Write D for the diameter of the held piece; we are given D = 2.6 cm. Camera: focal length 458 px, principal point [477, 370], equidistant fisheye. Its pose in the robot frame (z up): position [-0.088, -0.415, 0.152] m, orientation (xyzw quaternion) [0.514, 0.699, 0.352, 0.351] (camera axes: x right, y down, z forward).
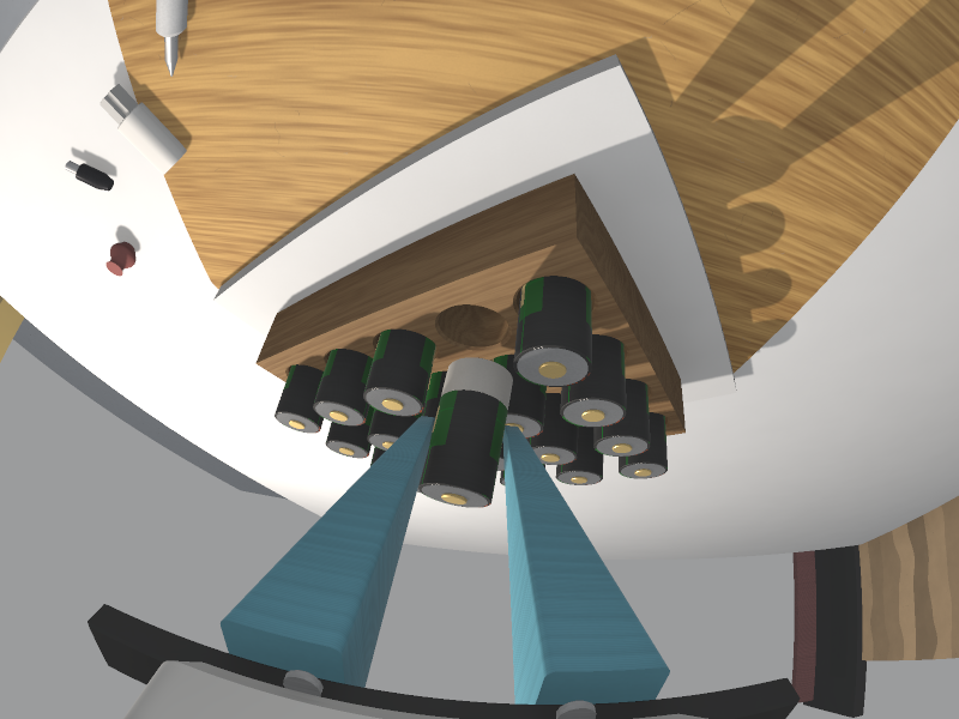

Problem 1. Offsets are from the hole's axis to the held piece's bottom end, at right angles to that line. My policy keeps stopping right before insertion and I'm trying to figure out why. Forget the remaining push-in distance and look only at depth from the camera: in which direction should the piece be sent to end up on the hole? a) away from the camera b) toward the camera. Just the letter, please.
b
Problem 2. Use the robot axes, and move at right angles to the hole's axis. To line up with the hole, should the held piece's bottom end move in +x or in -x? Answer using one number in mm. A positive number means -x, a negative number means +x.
6.8
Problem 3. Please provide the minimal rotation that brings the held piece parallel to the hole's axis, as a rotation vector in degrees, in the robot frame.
[-3, 0, 0]
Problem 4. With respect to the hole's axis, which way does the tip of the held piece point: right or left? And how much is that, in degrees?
Right, 3 degrees
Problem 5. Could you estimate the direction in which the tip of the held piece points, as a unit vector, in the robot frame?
[0.00, 0.06, -1.00]
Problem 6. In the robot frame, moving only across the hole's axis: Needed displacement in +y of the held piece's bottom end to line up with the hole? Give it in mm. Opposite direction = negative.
-6.7
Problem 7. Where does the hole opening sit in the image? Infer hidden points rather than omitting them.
[473, 329]
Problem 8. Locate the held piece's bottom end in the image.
[480, 375]
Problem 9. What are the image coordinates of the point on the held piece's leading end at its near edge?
[483, 357]
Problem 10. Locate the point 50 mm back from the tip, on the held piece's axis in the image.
[454, 497]
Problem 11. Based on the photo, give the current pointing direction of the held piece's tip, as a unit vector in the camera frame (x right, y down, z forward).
[0.18, -0.84, 0.52]
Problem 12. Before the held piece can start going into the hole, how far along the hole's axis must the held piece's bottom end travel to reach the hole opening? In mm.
16.1 mm
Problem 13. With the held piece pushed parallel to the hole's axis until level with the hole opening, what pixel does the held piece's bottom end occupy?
[485, 342]
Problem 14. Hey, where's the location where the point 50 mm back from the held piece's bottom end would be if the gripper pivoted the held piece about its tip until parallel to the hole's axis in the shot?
[462, 498]
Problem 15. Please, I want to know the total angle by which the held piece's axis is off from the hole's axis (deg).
3 degrees
